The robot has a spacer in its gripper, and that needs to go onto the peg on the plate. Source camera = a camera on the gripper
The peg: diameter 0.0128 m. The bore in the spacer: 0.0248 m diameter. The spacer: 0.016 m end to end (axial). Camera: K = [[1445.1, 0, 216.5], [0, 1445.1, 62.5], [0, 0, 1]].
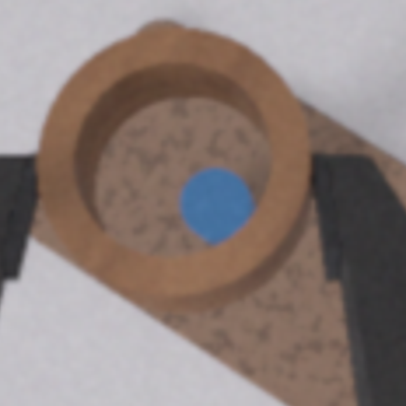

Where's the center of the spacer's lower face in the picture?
[186, 185]
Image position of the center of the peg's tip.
[215, 203]
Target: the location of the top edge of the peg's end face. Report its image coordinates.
[215, 168]
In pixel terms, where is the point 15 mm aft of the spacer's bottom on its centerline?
[173, 159]
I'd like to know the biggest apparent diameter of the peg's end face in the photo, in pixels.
71 px
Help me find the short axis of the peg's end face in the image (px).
70 px
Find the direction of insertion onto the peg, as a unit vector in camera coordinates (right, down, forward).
[0.06, 0.16, 0.98]
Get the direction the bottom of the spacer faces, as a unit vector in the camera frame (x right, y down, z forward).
[0.09, 0.30, 0.95]
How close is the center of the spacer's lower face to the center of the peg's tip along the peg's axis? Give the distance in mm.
Can't tell exactly from nearly end-on: roughly 50 to 77 mm. A side view would help.
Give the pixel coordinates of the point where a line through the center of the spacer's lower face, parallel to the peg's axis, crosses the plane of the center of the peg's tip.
[215, 216]
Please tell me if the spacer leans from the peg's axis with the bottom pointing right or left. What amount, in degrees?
right, 2°
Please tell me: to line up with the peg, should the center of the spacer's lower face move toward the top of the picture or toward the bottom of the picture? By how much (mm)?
up, 2.3 mm
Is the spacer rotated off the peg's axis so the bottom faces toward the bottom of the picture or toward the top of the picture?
down
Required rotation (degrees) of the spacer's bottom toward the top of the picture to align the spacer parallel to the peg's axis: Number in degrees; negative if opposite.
8
